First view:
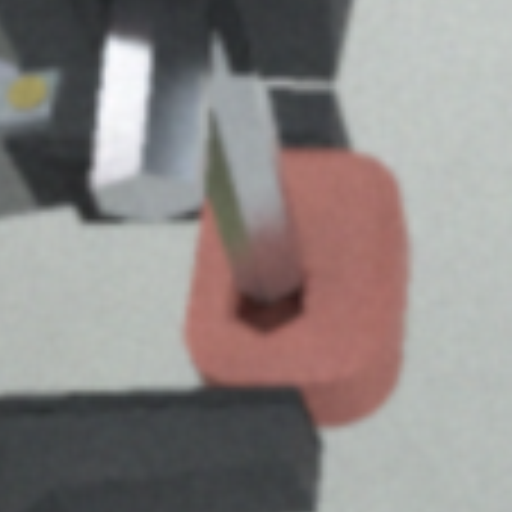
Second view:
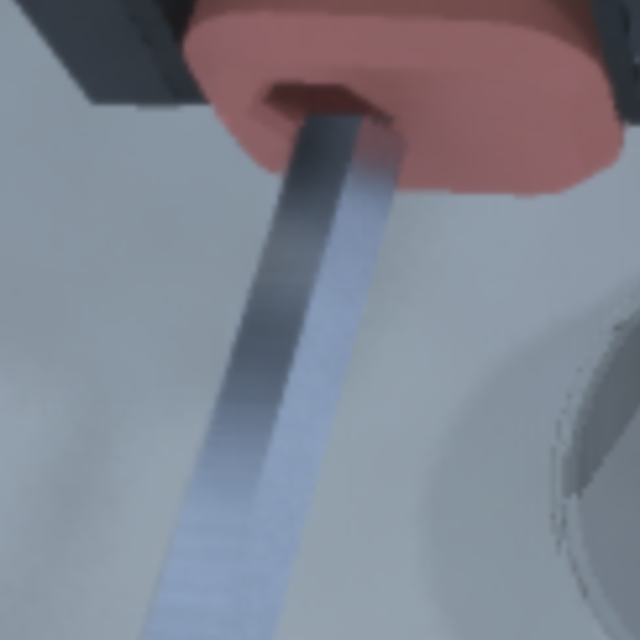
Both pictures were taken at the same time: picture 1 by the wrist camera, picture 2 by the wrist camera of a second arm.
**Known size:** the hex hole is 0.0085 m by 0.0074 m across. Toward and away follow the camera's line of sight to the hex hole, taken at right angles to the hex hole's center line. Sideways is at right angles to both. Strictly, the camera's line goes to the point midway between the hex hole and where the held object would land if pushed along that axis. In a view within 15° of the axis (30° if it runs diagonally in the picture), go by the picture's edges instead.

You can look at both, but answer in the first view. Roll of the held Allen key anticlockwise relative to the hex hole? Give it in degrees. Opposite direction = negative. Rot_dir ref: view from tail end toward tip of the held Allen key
4
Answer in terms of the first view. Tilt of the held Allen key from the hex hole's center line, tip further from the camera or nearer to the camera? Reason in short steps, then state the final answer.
Tip at (270, 270)
50 mm back along its center line: (210, 50)
If it were straight, that would be at (190, 31)
The difference has a component of 23.3 px nearer to the camera
At about 8.95 px/mm, that's 23.3 / 8.95 = 2.6 mm
Its tail end leans asin(2.6 / 50) = 3° that way, so its tip points further from the camera
Answer: further
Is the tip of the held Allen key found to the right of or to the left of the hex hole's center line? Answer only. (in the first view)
right
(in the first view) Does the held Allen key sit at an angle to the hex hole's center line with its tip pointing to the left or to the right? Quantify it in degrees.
left, 1°
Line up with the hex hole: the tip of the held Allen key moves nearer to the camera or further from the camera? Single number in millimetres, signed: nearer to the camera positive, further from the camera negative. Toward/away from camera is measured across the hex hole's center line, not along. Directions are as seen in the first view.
2.3
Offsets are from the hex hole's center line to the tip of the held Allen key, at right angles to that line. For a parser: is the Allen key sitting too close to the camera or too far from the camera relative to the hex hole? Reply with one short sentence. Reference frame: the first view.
It is too far from the camera.
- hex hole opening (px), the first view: (269, 296)
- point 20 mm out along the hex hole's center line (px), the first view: (241, 214)
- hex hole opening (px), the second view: (319, 115)
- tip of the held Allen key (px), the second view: (351, 133)
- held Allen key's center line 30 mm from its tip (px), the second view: (226, 567)
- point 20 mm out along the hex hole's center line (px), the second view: (245, 386)
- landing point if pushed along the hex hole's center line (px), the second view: (356, 116)
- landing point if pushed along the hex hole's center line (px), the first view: (271, 275)
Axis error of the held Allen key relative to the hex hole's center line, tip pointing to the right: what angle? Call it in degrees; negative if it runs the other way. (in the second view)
1
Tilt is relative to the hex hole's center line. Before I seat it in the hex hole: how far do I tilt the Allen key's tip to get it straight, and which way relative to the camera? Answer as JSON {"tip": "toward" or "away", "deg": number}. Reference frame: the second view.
{"tip": "away", "deg": 3}
